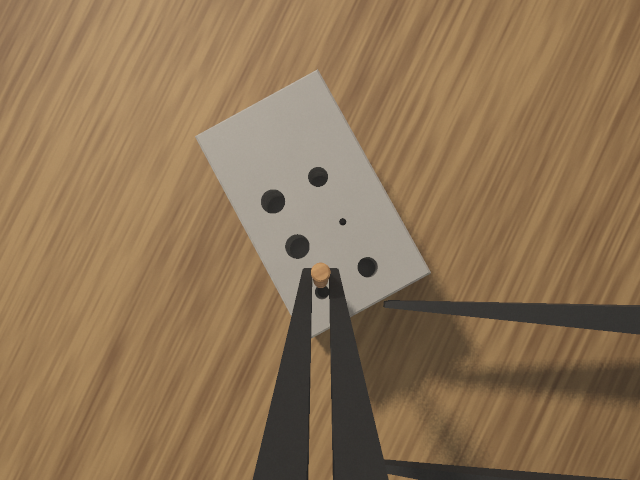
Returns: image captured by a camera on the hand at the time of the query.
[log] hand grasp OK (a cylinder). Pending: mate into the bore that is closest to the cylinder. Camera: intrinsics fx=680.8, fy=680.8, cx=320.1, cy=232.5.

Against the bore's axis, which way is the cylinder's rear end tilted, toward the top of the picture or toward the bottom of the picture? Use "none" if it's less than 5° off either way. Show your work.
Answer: Tip at (320, 280)
50 mm back along its center line: (320, 272)
If it were straight, that would be at (312, 282)
The difference has a component of 9.5 px toward the top of the picture
At about 4.43 px/mm, that's 9.5 / 4.43 = 2.1 mm
Its rear end leans asin(2.1 / 50) = 2° that way, so its tip points toward the bottom of the picture
Answer: none

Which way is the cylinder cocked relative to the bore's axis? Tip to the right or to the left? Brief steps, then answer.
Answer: Tip at (320, 280)
50 mm back along its center line: (320, 272)
If it were straight, that would be at (312, 282)
The difference has a component of 7.9 px to the right
At about 4.42 px/mm, that's 7.9 / 4.42 = 1.8 mm
Its rear end leans asin(1.8 / 50) = 2° that way, so its tip points to the left
Answer: Left

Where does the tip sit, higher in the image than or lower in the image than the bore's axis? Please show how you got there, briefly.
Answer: Tip at (320, 280), bore at (322, 292)
Gap along the axis ≈ 13.8 mm
Pushed straight in, it lands at (322, 280)
Its miss has a component of 11.5 px toward the top of the picture
Scale that way ≈ 3.14 px/mm
Offset = 11.5 / 3.14 = 3.7 mm
Answer: Higher

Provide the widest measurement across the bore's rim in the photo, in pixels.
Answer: 15

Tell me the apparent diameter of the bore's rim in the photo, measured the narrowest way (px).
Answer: 14

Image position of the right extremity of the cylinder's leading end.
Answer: (327, 280)

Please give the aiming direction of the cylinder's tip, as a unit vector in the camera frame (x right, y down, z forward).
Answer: [0.00, 0.11, 0.99]
